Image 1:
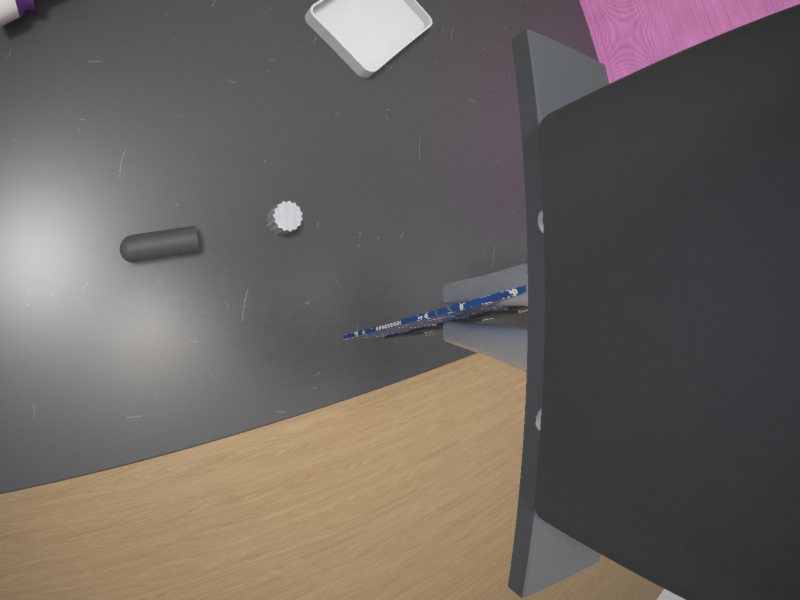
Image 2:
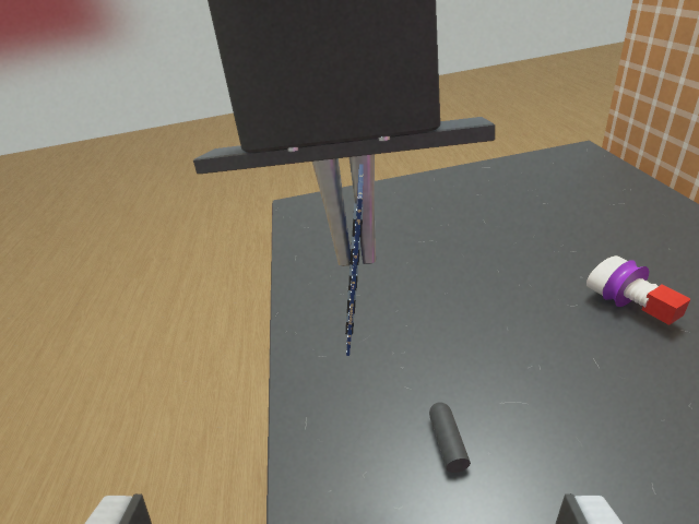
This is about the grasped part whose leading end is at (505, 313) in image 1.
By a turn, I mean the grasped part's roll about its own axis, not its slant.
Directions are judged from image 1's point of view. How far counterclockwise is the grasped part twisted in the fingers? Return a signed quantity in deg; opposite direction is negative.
+11
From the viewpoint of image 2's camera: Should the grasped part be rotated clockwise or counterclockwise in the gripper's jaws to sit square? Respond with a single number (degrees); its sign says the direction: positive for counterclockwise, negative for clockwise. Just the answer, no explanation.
+11
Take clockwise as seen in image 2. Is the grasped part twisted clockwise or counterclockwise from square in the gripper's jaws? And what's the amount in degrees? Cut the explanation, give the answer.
clockwise, 11°
